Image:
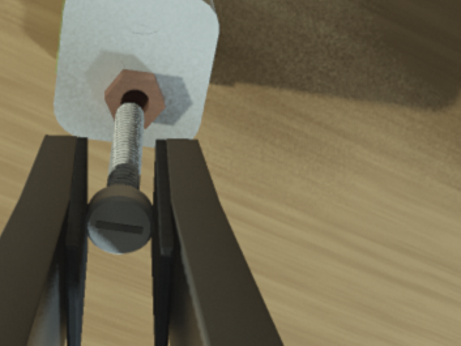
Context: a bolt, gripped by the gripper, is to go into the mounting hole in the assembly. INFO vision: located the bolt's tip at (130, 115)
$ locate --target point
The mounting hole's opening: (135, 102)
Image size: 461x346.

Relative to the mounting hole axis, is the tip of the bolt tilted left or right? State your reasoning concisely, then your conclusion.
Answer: Tip at (130, 115)
30 mm back along its center line: (123, 186)
If it were straight, that would be at (129, 186)
The difference has a component of 6.7 px left
At about 5.67 px/mm, that's 6.7 / 5.67 = 1.2 mm
Its rear end leans asin(1.2 / 30) = 2° that way, so its tip points right
=> Right
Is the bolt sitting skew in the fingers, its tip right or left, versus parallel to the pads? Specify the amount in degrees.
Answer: Right, 2°
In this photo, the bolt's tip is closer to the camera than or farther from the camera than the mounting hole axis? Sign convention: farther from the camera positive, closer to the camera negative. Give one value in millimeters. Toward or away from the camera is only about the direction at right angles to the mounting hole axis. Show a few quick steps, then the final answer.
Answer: Tip at (130, 115), mounting hole at (135, 102)
Gap along the axis ≈ 11.3 mm
Pushed straight in, it lands at (130, 93)
Its miss has a component of 9.1 px closer to the camera
Scale that way ≈ 4.28 px/mm
Offset = 9.1 / 4.28 = 2.1 mm
=> -2.1
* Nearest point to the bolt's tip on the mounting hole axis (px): (135, 125)
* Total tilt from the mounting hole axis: 2°
